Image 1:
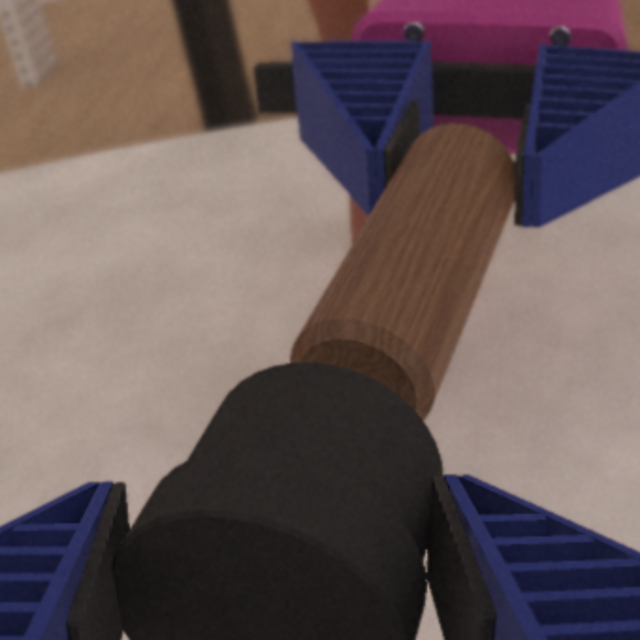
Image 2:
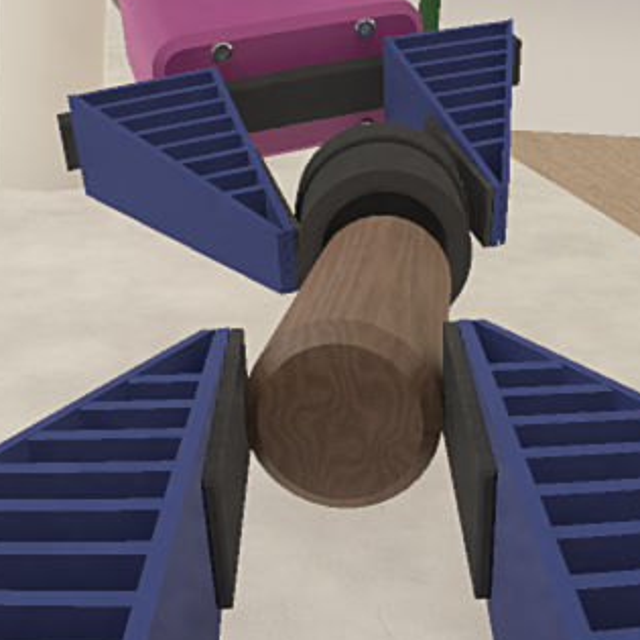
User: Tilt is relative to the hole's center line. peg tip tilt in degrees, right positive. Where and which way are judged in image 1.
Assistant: -2

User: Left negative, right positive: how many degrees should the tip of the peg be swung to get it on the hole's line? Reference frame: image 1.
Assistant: 2°

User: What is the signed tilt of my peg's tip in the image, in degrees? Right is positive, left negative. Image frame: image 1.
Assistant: -2°

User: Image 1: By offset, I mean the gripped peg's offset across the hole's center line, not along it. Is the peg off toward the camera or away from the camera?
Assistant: toward the camera

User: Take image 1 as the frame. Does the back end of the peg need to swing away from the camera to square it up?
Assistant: Yes

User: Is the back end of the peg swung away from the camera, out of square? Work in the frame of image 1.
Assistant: No
